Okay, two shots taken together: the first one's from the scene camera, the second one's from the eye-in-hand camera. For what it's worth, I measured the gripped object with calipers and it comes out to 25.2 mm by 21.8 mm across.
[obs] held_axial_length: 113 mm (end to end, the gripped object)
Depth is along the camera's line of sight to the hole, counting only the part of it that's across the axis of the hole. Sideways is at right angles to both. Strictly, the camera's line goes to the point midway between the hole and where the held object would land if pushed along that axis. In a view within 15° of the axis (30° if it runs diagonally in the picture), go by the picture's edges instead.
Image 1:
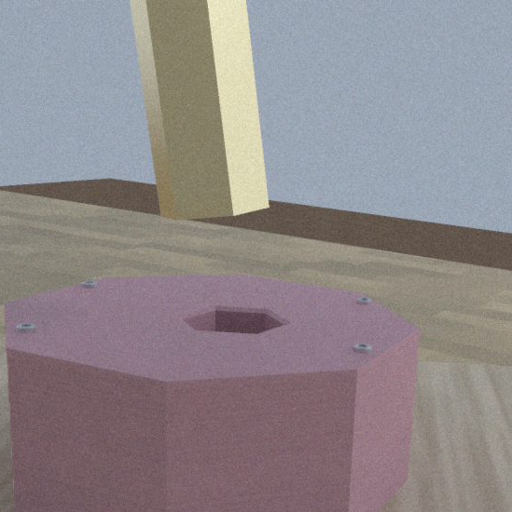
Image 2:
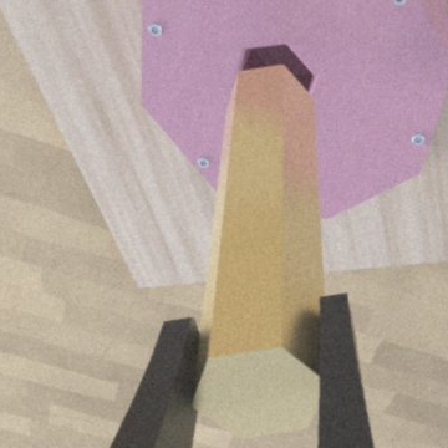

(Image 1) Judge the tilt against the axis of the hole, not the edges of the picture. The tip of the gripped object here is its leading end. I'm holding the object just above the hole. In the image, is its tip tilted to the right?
Yes

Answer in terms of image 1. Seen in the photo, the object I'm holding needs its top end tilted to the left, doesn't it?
No

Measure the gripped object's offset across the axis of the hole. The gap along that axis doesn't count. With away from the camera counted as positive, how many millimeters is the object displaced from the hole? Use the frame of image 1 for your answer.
-4.8 mm

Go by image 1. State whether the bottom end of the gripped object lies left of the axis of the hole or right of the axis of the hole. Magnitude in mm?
Left, 5.1 mm
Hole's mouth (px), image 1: (234, 319)
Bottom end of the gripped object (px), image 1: (214, 211)
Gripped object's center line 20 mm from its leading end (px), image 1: (203, 122)
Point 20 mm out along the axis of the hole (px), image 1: (236, 237)
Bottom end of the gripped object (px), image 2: (270, 105)
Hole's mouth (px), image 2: (274, 82)
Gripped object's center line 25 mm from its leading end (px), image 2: (268, 148)
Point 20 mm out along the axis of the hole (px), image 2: (264, 113)
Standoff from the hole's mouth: 26.7 mm
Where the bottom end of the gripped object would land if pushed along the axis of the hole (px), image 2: (283, 64)
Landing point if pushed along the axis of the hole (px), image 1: (212, 323)

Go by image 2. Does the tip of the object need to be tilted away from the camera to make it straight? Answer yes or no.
no

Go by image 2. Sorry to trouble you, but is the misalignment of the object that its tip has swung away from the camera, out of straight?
Yes
